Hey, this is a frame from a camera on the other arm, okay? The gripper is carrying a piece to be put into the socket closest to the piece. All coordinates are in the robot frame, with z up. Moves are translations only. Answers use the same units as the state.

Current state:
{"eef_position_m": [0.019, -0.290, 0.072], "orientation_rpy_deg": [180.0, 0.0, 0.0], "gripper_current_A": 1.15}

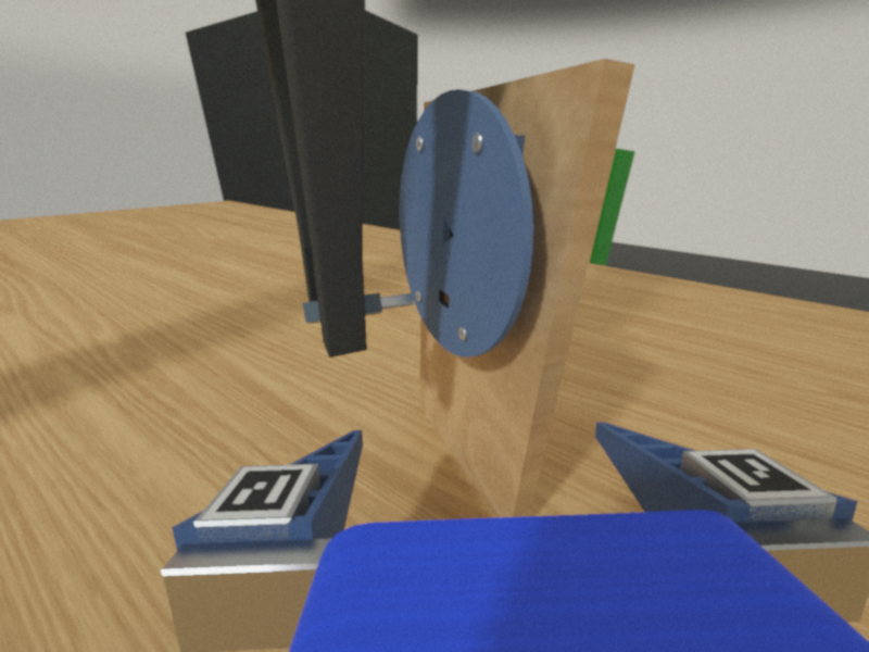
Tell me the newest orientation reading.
[180.0, 0.0, 0.0]

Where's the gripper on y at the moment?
-0.290
